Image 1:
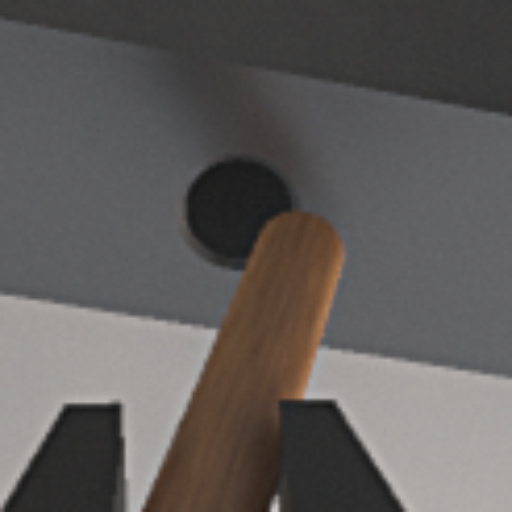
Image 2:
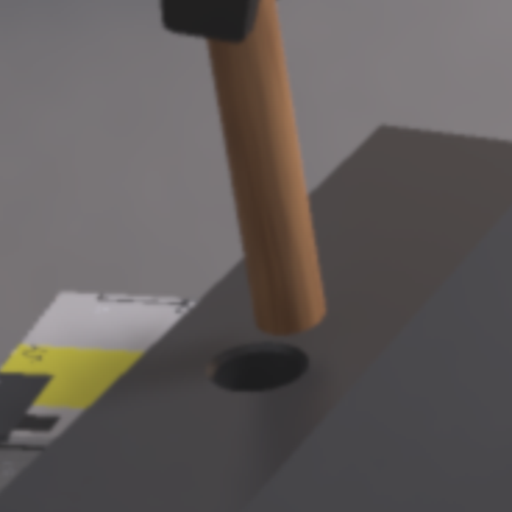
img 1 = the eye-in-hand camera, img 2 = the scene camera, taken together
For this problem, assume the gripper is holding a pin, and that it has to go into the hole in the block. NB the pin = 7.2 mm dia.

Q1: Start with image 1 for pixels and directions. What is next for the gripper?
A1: Tilt the pin's tail end 8° right and 3° to the far side, pivoting on its leading end. Shift the pin 5 mm left and 2 mm to the near side. Then slide it straight in.
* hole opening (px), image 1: [238, 212]
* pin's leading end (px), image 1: [300, 252]
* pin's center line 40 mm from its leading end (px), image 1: [220, 474]
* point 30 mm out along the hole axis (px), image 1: [231, 381]
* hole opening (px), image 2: [257, 366]
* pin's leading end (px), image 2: [290, 314]
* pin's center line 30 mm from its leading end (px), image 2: [248, 65]
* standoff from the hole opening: 3 mm
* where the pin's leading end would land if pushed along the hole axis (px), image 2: [291, 343]
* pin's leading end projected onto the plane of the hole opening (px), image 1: [299, 236]
